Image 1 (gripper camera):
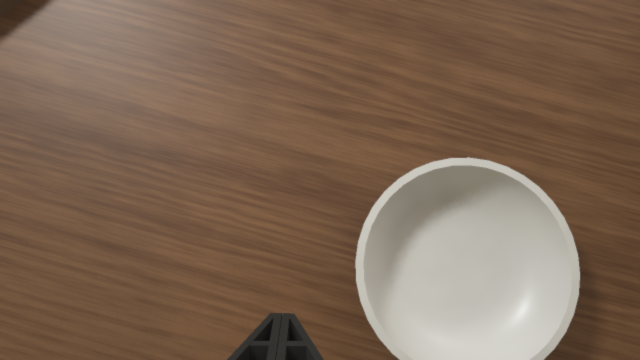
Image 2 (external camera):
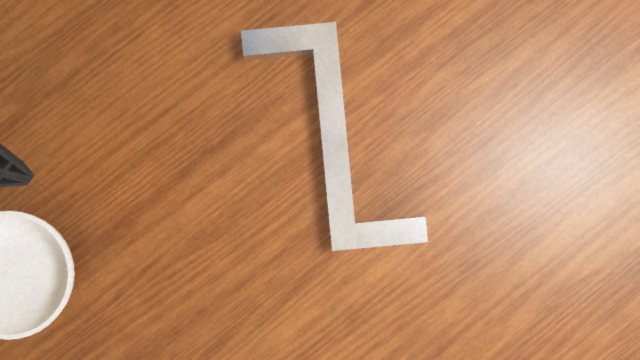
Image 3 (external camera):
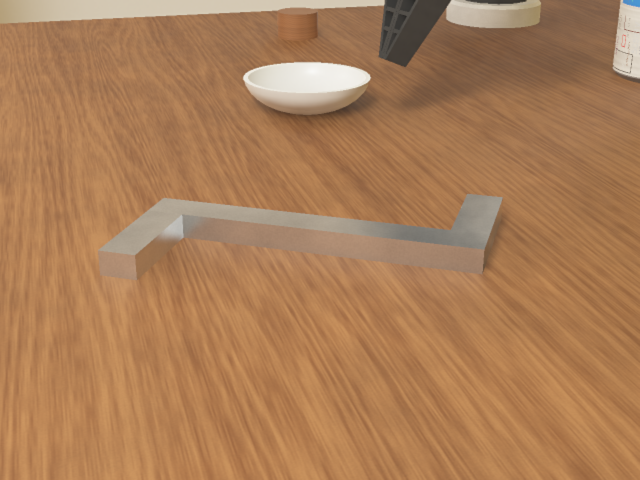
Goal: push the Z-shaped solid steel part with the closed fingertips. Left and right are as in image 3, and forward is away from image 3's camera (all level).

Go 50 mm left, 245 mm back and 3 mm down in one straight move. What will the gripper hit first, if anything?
Nothing
